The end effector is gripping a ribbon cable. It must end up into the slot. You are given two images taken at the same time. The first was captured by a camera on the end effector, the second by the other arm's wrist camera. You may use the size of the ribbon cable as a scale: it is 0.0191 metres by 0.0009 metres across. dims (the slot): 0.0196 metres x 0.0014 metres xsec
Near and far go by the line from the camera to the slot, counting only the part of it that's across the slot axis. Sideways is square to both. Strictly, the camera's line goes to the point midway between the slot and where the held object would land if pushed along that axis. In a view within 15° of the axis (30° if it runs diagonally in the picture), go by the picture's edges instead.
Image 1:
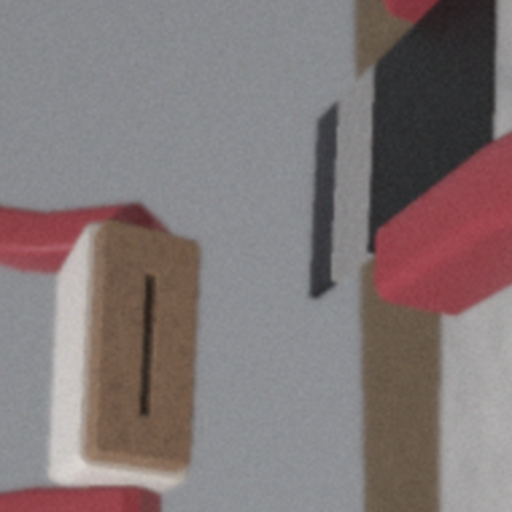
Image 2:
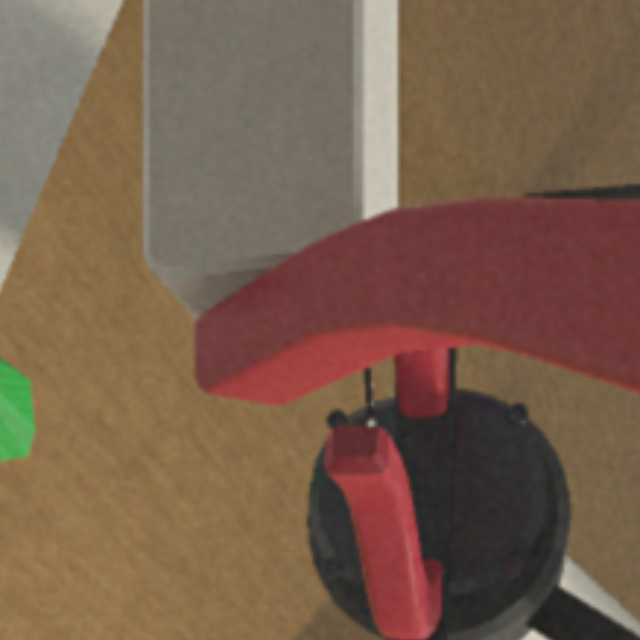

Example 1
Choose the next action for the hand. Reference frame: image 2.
Tilt the ribbon cable's tail end 4° right and 10° to the near side, pivoting on its leading end. Roll it 4° counterclockwise, as seen from its tail end. Shift the ribbon cable 3.0 mm right and 1.5 mm to the near side. Then slide it straight in.
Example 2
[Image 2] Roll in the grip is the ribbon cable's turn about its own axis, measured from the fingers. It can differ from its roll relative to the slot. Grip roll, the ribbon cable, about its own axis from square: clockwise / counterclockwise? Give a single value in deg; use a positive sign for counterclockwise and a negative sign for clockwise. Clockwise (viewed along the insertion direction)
-6
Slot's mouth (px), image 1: [148, 344]
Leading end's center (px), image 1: [316, 209]
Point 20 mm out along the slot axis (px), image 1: [193, 297]
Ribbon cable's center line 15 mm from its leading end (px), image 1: [406, 129]
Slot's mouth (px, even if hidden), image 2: [314, 175]
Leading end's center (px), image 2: [365, 343]
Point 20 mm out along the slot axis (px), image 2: [352, 258]
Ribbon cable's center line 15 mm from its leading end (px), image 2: [367, 364]
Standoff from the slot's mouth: 49.1 mm
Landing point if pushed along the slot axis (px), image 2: [279, 179]
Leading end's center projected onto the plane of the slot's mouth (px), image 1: [172, 347]
